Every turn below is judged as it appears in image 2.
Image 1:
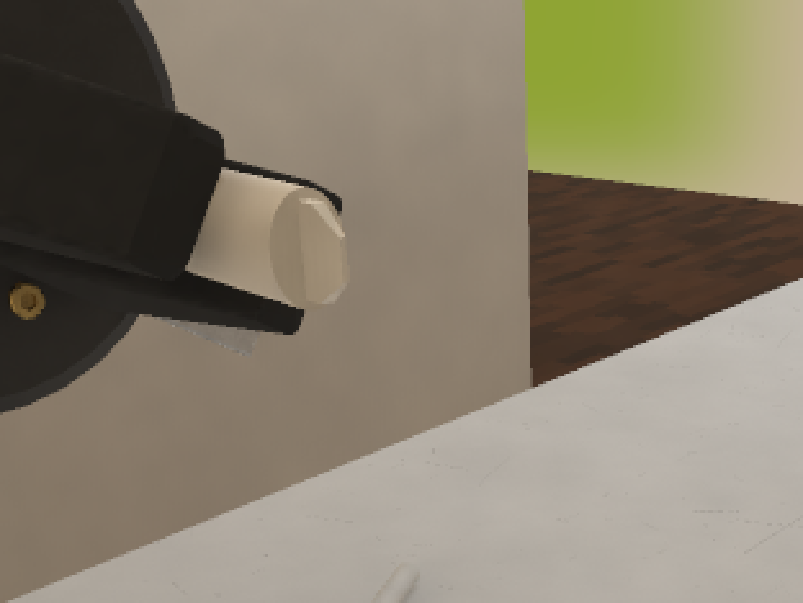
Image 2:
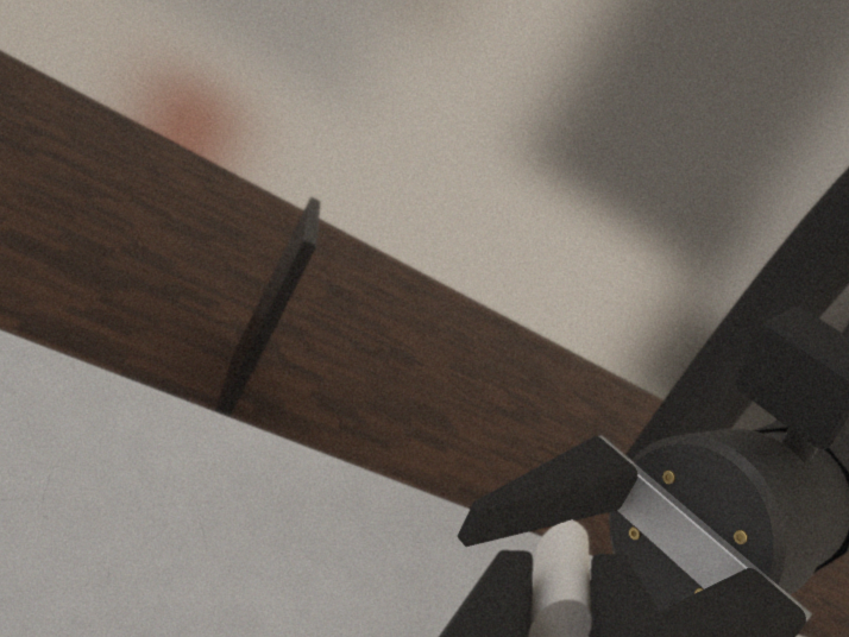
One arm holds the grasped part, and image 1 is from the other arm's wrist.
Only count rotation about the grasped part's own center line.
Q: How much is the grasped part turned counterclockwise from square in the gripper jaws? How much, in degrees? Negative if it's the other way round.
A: -30

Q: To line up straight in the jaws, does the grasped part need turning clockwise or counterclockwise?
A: Counterclockwise
